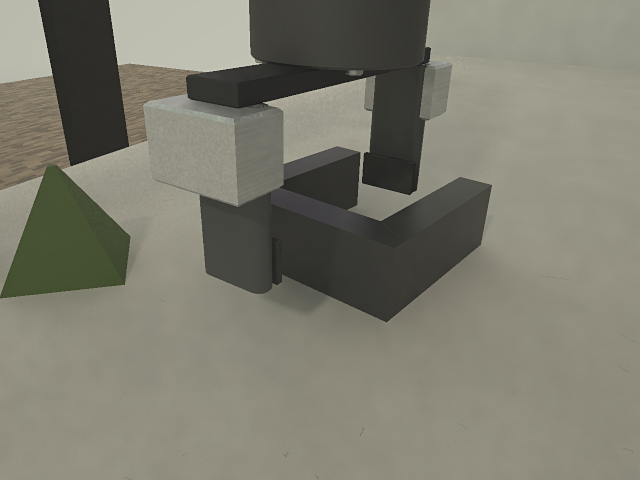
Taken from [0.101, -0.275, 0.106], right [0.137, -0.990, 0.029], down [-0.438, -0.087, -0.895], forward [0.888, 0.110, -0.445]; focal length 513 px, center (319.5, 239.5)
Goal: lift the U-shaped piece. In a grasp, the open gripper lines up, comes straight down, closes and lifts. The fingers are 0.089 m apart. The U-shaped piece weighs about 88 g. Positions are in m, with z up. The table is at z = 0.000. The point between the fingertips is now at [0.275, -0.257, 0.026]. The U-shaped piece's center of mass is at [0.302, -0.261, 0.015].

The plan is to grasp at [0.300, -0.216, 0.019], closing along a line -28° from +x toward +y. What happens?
A finger hits the U-shaped piece on the way in.
